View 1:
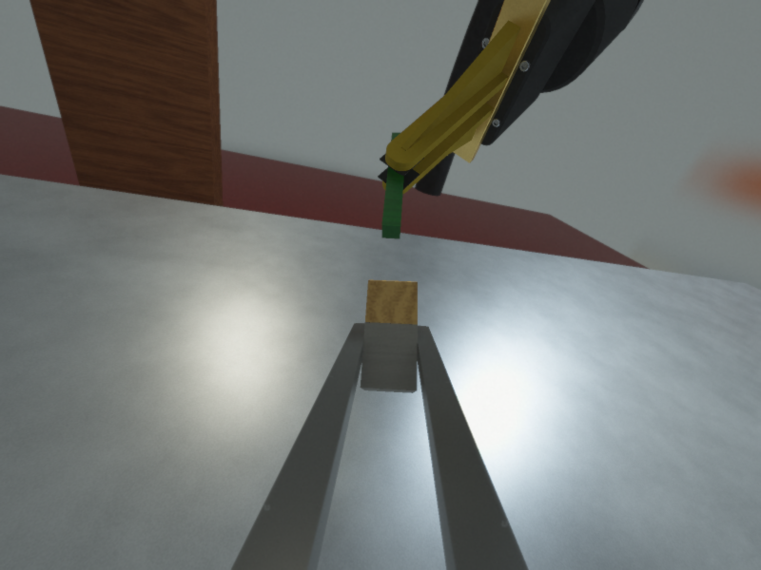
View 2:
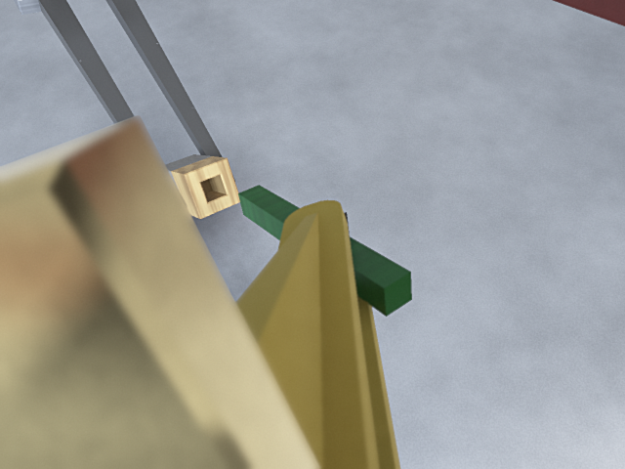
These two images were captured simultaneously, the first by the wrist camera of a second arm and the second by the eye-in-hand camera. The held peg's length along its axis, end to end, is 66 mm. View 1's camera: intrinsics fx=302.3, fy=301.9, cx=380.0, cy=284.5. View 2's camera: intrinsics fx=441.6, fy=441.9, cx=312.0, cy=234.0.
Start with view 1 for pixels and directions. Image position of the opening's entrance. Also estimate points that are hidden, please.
(392, 289)
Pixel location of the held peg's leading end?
(391, 232)
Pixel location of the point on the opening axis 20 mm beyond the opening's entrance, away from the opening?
(394, 242)
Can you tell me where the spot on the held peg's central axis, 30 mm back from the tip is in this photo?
(395, 184)
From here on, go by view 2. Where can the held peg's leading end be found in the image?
(251, 199)
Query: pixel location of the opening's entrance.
(214, 188)
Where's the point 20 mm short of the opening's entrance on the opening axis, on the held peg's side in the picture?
(237, 194)
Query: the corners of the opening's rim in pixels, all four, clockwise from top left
(200, 182), (220, 174), (227, 194), (208, 202)
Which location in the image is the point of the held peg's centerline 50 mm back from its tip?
(351, 263)
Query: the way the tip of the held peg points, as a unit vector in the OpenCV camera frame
[-0.57, -0.36, 0.74]
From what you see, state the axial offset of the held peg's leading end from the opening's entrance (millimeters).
25.7 mm
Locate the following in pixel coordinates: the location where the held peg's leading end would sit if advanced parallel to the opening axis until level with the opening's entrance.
(219, 191)
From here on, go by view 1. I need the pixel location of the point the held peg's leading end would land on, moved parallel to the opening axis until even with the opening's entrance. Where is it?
(388, 290)
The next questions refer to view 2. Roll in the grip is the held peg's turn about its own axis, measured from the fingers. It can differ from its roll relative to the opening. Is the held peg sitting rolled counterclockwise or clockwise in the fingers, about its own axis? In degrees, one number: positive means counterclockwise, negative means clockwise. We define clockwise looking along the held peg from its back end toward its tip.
-6
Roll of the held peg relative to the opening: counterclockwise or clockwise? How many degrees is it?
0°
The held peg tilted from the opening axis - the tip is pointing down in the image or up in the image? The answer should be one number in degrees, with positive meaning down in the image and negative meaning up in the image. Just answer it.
-10
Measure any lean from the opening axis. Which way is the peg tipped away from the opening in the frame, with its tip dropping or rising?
rising
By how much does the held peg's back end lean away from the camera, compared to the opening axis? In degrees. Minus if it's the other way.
5
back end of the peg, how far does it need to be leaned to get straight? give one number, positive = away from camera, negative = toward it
-5°
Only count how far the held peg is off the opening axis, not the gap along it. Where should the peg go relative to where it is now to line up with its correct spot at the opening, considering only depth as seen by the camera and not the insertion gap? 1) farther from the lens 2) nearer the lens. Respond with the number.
2
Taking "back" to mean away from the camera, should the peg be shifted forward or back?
forward
